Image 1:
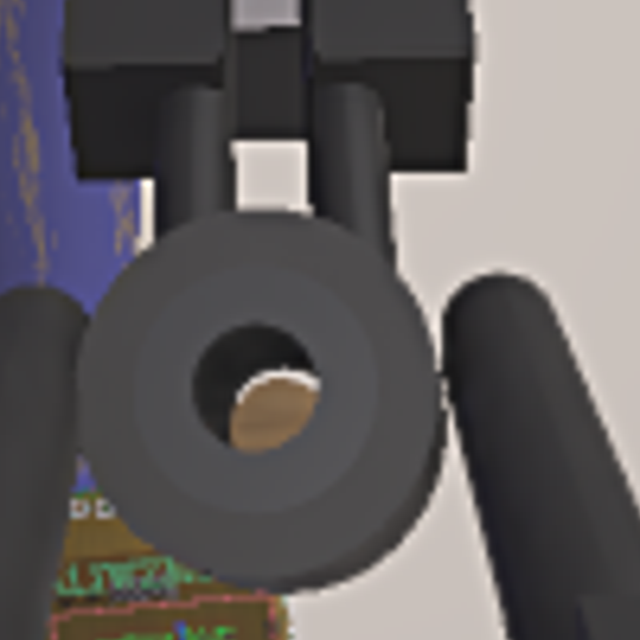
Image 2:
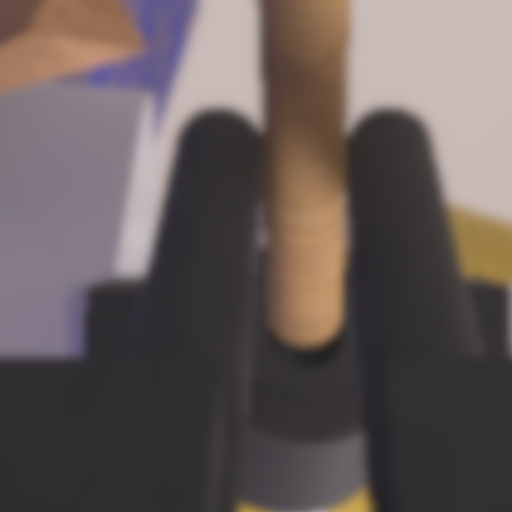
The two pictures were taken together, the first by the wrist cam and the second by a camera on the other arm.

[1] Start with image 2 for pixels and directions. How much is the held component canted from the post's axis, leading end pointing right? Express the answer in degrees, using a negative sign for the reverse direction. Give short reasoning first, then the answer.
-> Leading end at (306, 332)
10 mm back along its center line: (296, 375)
If it were straight, that would be at (306, 375)
The difference has a component of 9.6 px left
At about 8.01 px/mm, that's 9.6 / 8.01 = 1.2 mm
Its tail end leans asin(1.2 / 10) = 7° that way, so its leading end points right
=> 7

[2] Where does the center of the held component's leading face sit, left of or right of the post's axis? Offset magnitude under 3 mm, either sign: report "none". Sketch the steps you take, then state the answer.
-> Leading end at (306, 332), post at (304, 311)
Gap along the axis ≈ 5.5 mm
Pushed straight on, it lands at (306, 306)
Its miss has a component of 2.1 px right
Scale that way ≈ 8.55 px/mm
Offset = 2.1 / 8.55 = 0.2 mm
=> none

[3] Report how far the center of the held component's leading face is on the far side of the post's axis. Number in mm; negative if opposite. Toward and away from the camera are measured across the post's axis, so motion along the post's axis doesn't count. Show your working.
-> Leading end at (306, 332), post at (304, 311)
Gap along the axis ≈ 5.5 mm
Pushed straight on, it lands at (306, 306)
Its miss has a component of 4.7 px farther from the camera
Scale that way ≈ 7.6 px/mm
Offset = 4.7 / 7.6 = 0.6 mm
=> 0.6
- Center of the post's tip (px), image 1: (280, 427)
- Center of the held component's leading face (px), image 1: (284, 425)
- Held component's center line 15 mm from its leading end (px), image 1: (261, 395)
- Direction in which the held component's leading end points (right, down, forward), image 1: [0.14, 0.35, 0.92]
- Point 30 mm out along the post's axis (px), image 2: (304, 437)
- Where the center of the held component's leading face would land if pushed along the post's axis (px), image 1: (283, 434)
